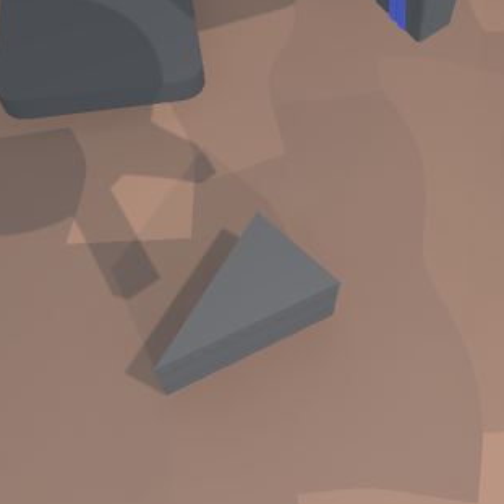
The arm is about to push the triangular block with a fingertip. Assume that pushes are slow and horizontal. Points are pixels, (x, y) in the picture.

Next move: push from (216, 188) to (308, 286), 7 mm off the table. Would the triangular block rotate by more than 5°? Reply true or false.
true
